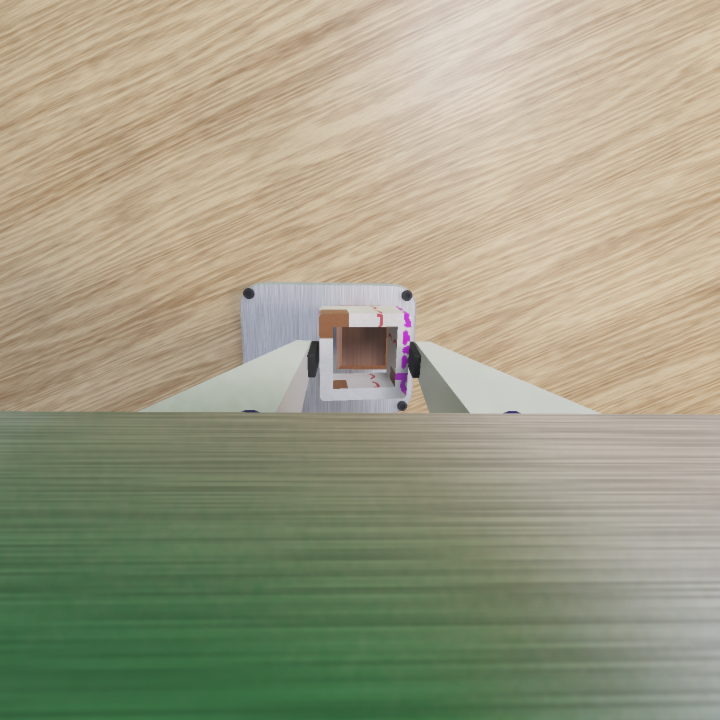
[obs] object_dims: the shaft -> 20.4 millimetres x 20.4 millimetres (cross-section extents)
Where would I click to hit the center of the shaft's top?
[364, 344]
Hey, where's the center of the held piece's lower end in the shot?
[359, 346]
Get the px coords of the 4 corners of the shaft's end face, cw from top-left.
[341, 321], [386, 322], [385, 365], [341, 365]
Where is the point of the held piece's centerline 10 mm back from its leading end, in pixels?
[362, 354]
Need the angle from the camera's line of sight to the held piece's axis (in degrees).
17.1
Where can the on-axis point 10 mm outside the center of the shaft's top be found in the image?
[364, 349]
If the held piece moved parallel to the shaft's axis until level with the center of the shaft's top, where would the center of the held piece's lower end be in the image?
[359, 344]
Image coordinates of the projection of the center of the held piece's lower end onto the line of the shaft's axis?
[364, 345]
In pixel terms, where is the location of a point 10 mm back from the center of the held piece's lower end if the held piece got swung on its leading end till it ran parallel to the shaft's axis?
[360, 351]
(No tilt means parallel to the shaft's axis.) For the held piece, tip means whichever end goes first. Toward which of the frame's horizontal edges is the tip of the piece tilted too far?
Toward the top edge
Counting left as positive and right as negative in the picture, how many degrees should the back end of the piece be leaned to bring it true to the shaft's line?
5.8°
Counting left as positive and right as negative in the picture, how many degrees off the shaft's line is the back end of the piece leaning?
-5.8°
